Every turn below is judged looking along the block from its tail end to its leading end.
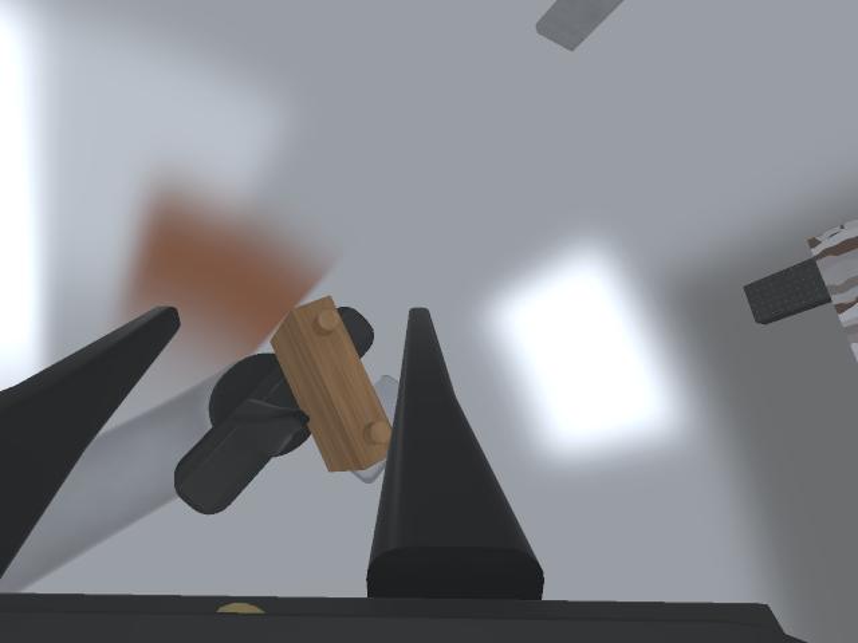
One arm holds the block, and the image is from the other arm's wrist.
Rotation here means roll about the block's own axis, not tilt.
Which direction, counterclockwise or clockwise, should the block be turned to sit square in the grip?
clockwise
